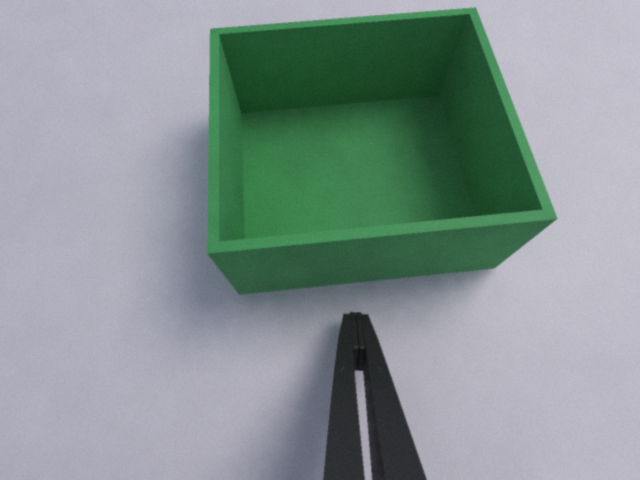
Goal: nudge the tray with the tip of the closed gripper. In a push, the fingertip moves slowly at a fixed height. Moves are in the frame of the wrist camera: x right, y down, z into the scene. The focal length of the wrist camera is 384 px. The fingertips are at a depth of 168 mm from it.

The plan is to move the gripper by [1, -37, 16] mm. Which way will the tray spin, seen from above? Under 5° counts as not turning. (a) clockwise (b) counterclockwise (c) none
c

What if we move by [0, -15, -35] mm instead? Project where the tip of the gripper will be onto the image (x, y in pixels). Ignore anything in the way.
[363, 302]
